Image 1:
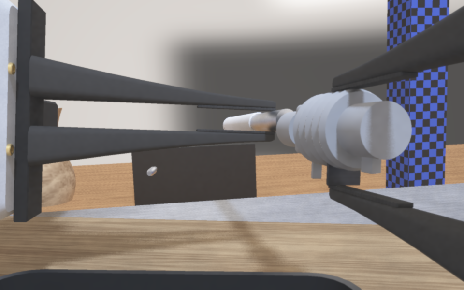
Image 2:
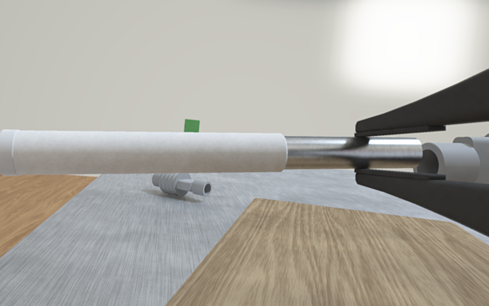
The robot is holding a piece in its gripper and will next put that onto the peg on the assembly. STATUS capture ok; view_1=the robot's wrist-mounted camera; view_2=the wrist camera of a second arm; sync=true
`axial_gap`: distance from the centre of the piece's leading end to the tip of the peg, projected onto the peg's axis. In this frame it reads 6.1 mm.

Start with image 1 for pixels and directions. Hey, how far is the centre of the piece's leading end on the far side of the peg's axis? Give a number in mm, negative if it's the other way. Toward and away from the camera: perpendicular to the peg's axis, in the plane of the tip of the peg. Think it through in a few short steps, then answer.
Image 1: leading end at (292, 129), peg at (286, 120)
Image 2: leading end at (427, 165), peg at (412, 152)
Let g be the gap along the axis, d the offset away from image 1's camera, and s the offset downward in image 1
s ≈ 4.3 mm
In image 1 it looks 2.1 mm out along the axis: 0.34 g + 0.94 d - 0.03 s = 2.1
In image 2 it looks 4.7 mm out along the axis: 0.81 g - 0.58 d - 0.06 s = 4.7
Solving: g = 6.2 mm, d = 0.1 mm
=> +0.1
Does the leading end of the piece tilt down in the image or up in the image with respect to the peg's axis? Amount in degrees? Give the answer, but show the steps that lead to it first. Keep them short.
Leading end at (292, 129)
50 mm back along its center line: (352, 129)
If it were straight, that would be at (346, 127)
The difference has a component of 2.6 px down in the image
At about 3.06 px/mm, that's 2.6 / 3.06 = 0.8 mm
Its back end leans asin(0.8 / 50) = 1° that way, so its leading end points up in the image
=> up, 1°
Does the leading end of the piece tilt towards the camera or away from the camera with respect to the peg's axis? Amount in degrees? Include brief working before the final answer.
If it were straight, the piece would be seen about 21° from end-on
It's seen about 23° from end-on
Its back end leans 23 - 21 = 2° away from the camera, so its leading end points towards the camera
=> towards, 2°
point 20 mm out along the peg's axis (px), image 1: (303, 118)
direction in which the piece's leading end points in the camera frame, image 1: [-0.24, -0.04, 0.97]
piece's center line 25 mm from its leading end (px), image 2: (486, 165)
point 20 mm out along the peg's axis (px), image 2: (463, 152)
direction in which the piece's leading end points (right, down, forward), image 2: [-0.96, -0.01, -0.28]
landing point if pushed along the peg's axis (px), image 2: (411, 165)
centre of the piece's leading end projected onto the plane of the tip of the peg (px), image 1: (287, 129)
